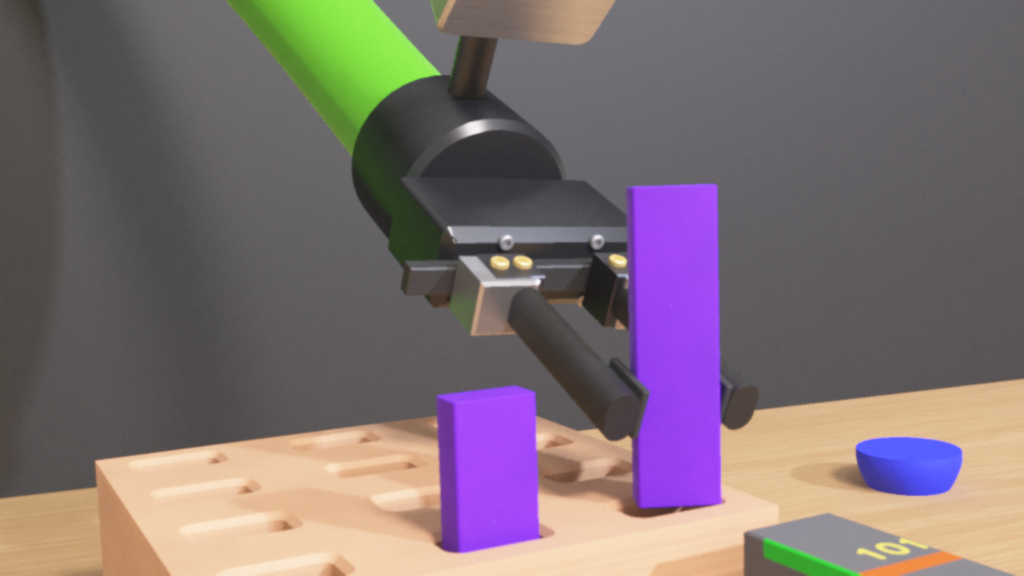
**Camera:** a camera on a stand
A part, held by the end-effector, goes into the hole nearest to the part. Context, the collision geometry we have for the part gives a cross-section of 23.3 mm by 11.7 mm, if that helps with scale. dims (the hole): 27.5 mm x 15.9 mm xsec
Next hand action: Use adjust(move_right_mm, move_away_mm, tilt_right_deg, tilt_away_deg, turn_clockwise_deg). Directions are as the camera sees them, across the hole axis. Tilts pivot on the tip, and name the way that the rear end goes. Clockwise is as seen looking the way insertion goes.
adjust(-2.9, -1.4, 0, 0, -24)
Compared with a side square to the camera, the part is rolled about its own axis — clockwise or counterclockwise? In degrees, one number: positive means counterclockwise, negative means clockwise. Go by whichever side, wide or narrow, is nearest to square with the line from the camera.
10
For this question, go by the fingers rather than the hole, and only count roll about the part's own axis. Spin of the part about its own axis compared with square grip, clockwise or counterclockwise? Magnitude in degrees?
24° clockwise
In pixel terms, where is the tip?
[676, 500]
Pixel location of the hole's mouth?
[665, 502]
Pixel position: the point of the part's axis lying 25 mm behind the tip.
[674, 413]
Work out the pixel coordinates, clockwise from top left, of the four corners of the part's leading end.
[632, 496], [713, 493], [722, 504], [638, 508]
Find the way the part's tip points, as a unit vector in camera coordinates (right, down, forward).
[0.03, 0.99, 0.10]
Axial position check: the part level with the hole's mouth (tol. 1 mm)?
yes
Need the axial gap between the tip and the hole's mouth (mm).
0.2
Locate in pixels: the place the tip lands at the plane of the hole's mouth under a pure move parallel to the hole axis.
[676, 501]
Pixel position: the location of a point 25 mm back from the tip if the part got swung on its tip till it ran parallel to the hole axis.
[674, 413]
